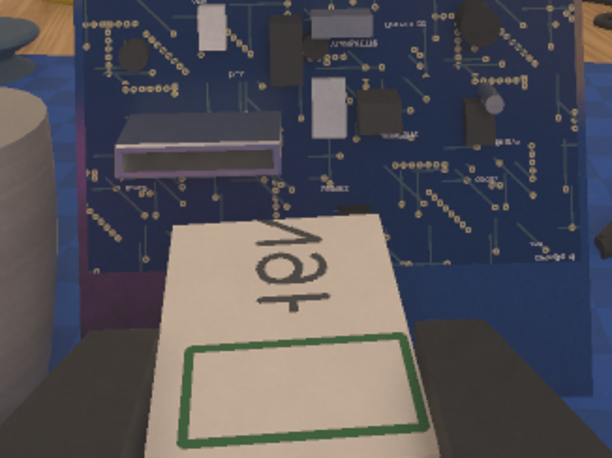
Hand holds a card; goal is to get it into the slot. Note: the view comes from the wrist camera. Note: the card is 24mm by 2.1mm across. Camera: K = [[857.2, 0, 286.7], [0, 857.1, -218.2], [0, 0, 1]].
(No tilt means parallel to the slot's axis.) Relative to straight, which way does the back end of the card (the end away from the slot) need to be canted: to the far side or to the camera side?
Camera side
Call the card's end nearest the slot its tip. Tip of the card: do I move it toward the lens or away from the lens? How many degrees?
Away from the lens, 6.8°
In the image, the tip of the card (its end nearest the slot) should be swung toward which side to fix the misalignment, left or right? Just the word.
right
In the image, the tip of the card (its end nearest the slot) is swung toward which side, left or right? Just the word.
left
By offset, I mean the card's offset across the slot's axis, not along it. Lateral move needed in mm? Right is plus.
-12.0 mm
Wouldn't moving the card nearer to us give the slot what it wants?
No
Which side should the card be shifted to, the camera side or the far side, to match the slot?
The far side, 12.0 mm.
